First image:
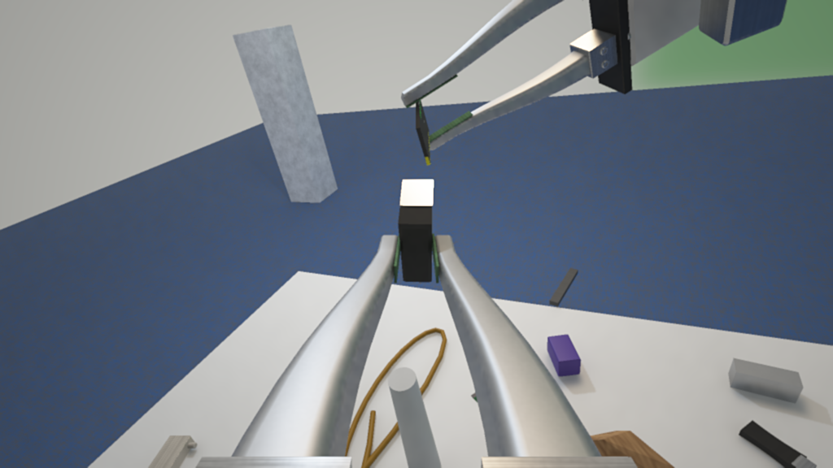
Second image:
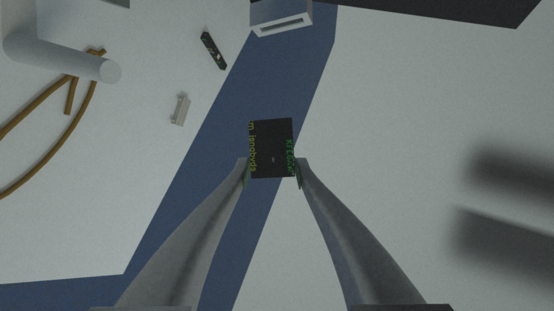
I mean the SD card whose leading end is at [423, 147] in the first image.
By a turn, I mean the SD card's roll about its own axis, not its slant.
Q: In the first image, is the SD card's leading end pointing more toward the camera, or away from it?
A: toward
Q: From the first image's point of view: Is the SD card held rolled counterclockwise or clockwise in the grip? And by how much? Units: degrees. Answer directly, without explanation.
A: clockwise, 11°
